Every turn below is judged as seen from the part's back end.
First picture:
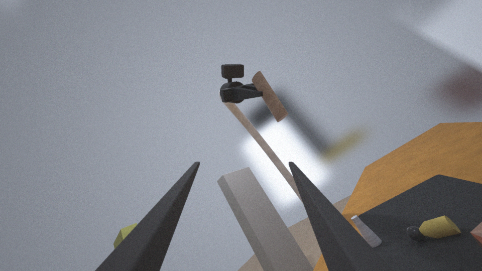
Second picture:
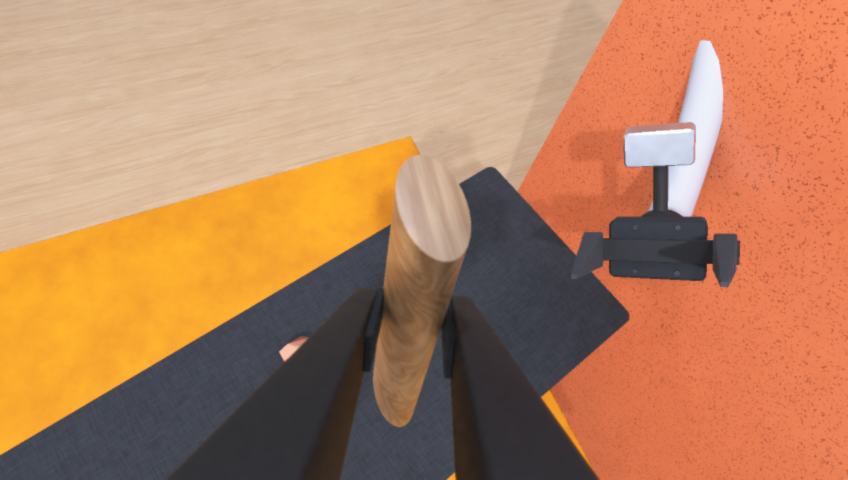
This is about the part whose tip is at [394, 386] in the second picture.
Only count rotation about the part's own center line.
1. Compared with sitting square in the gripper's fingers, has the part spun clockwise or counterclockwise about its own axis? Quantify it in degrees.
15° counterclockwise
